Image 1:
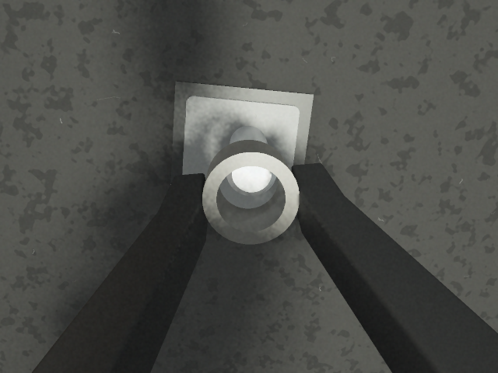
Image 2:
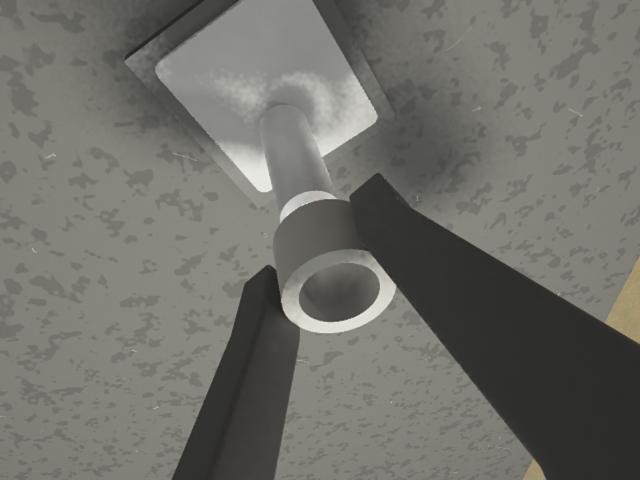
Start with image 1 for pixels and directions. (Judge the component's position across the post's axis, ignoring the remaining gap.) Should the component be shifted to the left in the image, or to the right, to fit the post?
It should be shifted to the right.

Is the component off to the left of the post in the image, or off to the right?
It's off to the left.

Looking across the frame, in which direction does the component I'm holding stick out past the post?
To the left.
